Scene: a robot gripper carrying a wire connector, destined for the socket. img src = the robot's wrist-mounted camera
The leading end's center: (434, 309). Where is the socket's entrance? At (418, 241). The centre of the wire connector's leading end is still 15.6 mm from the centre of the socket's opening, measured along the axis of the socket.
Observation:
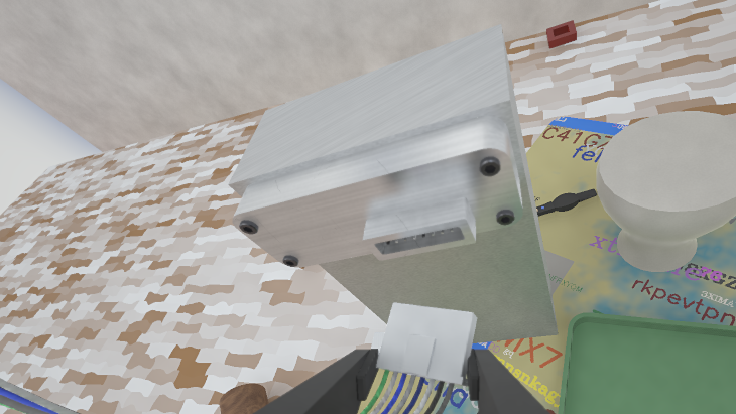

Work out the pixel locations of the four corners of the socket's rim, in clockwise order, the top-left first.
(373, 243), (459, 226), (465, 239), (382, 254)
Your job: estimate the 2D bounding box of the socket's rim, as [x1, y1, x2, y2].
[373, 226, 465, 254]
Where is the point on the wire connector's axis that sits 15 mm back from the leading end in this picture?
(422, 357)
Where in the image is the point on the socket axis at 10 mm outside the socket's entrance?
(416, 269)
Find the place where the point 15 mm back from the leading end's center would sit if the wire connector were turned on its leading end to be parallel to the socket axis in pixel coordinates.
(431, 355)
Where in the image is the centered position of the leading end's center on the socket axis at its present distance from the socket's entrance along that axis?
(414, 285)
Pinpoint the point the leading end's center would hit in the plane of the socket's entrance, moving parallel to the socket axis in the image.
(436, 268)
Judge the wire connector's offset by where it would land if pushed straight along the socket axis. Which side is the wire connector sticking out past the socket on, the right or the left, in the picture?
right
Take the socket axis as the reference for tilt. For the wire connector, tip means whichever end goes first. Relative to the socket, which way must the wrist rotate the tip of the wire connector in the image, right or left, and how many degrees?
Left, 10 degrees
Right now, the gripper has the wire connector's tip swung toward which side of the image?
Right
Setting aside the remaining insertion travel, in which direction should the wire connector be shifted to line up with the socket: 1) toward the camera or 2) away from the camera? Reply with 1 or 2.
1
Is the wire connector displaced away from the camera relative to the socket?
Yes
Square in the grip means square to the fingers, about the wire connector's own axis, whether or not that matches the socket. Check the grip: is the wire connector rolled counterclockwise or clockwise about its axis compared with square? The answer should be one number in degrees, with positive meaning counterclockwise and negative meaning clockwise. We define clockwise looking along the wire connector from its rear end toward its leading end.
19
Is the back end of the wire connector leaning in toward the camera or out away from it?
away
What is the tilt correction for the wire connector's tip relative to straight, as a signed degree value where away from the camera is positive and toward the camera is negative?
+14°
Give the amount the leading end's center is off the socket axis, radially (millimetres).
15.1
